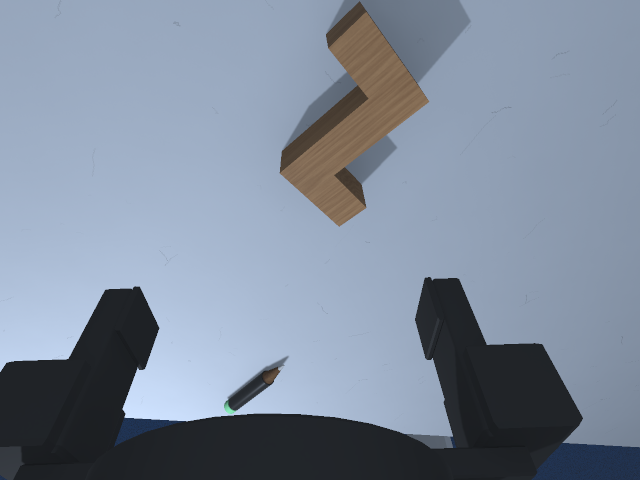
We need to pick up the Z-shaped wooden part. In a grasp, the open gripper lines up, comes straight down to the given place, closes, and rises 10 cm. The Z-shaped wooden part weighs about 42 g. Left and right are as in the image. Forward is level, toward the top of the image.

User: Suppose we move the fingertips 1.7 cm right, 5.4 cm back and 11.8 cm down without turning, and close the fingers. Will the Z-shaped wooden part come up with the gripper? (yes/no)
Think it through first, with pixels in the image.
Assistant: Open fingertips: (257, 217) and (389, 213)
Their height above the table: 0.5 cm
Way in: clear.
The fingers overlap it by 2.0 cm from their tips.
They only catch its edge, so the first finger pushes it aside.
Answer: no

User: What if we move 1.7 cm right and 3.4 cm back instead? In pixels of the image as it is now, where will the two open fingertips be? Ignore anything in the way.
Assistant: (223, 364) and (449, 356)

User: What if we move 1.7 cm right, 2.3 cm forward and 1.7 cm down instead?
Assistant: (202, 214) and (474, 206)
